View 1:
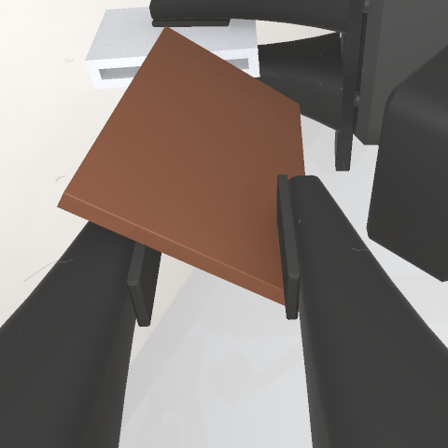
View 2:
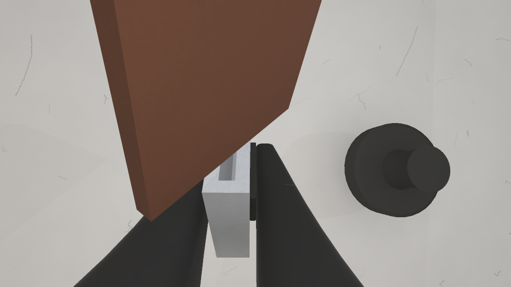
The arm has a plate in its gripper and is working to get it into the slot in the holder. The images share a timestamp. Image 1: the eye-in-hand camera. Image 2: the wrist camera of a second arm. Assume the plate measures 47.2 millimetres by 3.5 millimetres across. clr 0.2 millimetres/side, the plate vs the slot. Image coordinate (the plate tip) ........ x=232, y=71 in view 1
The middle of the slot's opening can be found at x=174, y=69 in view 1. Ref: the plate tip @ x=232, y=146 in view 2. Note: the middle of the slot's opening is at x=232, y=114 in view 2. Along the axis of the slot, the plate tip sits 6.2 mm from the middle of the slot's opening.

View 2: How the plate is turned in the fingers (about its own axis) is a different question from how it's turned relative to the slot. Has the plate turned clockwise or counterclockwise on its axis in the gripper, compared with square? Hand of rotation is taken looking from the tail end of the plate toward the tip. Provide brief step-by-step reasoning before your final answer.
Across its tip, its midline runs from x=226, y=142 to x=238, y=150
Square in the fingers, that would run from x=224, y=145 to x=240, y=147
So it's rolled about 32° clockwise
Answer: Clockwise

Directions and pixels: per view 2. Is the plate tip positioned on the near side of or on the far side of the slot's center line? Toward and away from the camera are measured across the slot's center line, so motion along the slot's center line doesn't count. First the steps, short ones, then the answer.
View 2: tip at x=232, y=146, slot at x=232, y=114
View 1: tip at x=232, y=71, slot at x=174, y=69
Let g be the gap along the axis, d the offset away from view 2's camera, and s the offset to the right in view 2
s ≈ -0.4 mm
In view 2 it looks -7.1 mm out along the axis: 0.78 g + 0.63 d = -7.1
In view 1 it looks 17.5 mm across the axis (right is positive): -0.92 d - 0.4 s = 17.5
Solving: g = 6.1 mm, d = -18.8 mm
Answer: Near side

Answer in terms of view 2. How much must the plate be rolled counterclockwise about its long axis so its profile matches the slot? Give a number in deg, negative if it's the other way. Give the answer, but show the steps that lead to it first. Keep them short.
Across its tip, its midline runs from x=226, y=142 to x=238, y=150
Matched to the slot, that would run from x=224, y=145 to x=240, y=147
So it's rolled about 35° clockwise
Answer: 35

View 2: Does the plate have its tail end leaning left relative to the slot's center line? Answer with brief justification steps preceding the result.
Tip at x=232, y=146
20 mm back along its center line: x=245, y=63
If it were straight, that would be at x=227, y=65
The difference has a component of 18.6 px right
At about 5.8 px/mm, that's 18.6 / 5.8 = 3.2 mm
Its tail end leans asin(3.2 / 20) = 9° that way, so its tip points left
Answer: No

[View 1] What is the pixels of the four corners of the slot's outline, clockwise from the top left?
x=98, y=69, x=248, y=58, x=249, y=68, x=101, y=79

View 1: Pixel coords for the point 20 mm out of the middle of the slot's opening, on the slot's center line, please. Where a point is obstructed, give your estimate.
x=168, y=104

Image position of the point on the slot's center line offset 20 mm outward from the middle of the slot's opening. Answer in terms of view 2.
x=228, y=49

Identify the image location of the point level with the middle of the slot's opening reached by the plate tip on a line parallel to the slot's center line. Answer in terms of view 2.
x=233, y=164

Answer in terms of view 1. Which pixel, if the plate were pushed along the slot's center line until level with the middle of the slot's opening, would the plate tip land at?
x=232, y=60
